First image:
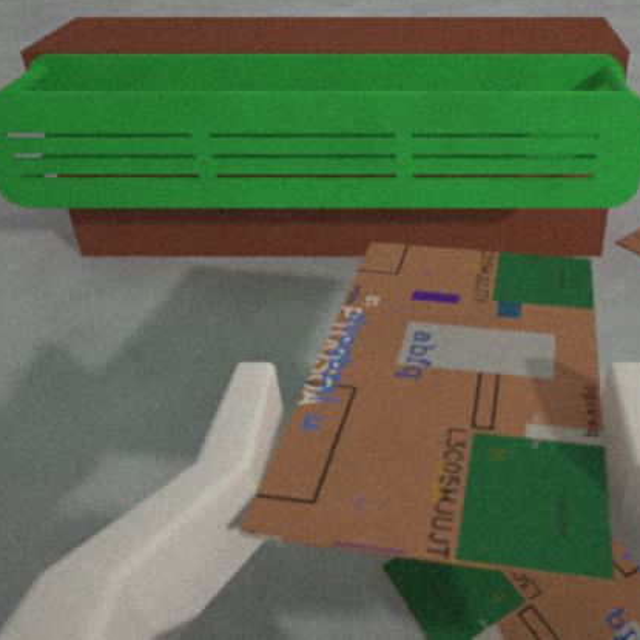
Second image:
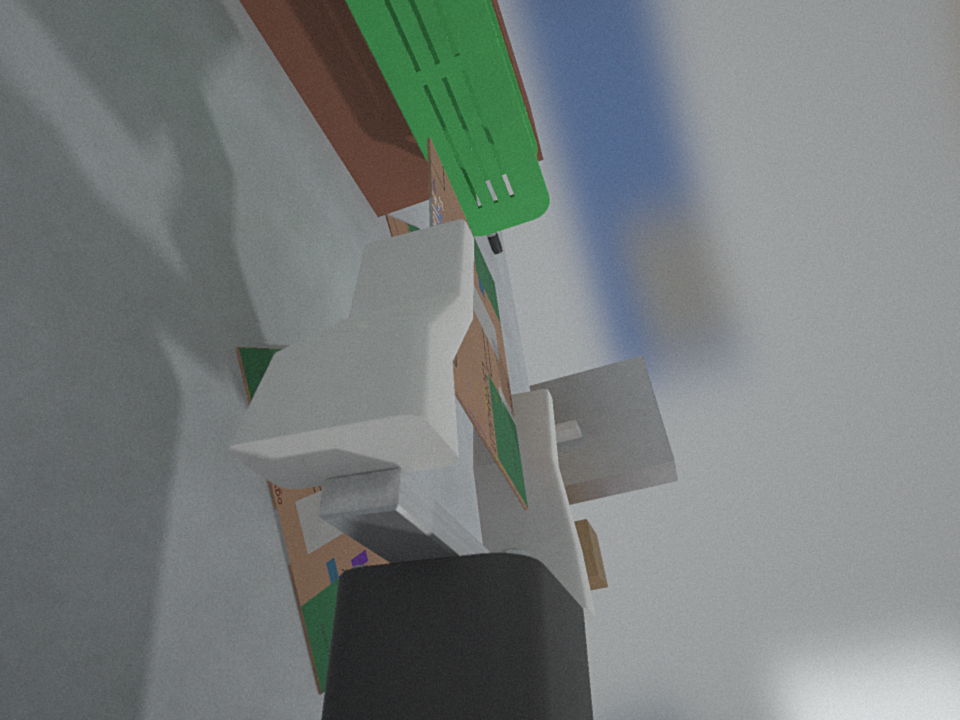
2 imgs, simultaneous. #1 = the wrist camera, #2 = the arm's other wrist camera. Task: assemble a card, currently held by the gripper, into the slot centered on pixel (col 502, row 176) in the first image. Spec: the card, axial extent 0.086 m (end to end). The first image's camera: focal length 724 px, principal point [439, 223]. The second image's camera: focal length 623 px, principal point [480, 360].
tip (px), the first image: [478, 251]
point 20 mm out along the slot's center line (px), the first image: [508, 209]
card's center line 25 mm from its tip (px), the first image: [467, 310]
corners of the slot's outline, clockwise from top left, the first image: [414, 174], [591, 174], [591, 179], [414, 179]
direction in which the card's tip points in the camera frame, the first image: [0.14, -0.47, 0.87]
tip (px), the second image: [464, 217]
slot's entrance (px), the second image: [455, 152]
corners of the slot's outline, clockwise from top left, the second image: [422, 87], [427, 85], [481, 206], [477, 207]
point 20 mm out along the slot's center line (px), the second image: [459, 188]
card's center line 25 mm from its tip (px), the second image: [469, 267]
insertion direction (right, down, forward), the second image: [-0.09, -0.80, 0.59]
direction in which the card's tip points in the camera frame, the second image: [-0.08, -0.71, 0.71]
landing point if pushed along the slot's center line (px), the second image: [453, 127]
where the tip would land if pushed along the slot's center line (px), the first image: [471, 167]
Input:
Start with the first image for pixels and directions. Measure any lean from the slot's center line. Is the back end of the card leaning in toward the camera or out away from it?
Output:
toward
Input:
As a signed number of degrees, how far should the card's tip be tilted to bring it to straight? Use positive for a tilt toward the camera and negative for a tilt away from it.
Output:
+3°
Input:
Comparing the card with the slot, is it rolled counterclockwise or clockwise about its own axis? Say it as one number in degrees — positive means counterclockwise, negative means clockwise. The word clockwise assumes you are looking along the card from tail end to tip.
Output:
0
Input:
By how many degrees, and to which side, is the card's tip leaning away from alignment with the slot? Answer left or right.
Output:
8 degrees, right
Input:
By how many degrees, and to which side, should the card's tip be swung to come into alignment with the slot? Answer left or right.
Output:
8 degrees, left
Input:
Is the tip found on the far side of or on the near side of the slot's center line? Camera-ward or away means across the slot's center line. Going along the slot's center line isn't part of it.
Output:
near side
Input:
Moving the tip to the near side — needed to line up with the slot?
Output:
no
